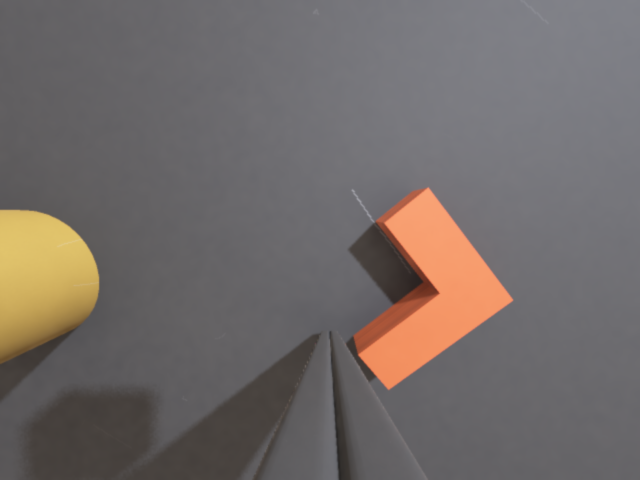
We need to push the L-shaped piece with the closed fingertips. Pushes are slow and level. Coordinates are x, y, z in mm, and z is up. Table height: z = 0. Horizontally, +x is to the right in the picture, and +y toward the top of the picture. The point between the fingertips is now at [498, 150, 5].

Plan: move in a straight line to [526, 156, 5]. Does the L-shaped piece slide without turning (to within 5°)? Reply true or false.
false

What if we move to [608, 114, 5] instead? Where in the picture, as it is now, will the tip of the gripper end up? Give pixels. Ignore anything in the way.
[521, 397]

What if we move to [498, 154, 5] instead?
[329, 331]

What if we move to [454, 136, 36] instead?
[226, 408]
